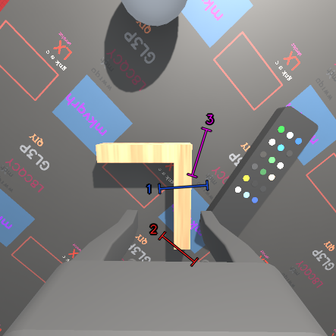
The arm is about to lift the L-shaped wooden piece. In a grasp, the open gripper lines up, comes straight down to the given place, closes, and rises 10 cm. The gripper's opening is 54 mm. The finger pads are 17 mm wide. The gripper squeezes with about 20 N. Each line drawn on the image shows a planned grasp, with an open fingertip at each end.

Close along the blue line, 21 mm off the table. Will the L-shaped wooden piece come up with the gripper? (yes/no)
yes
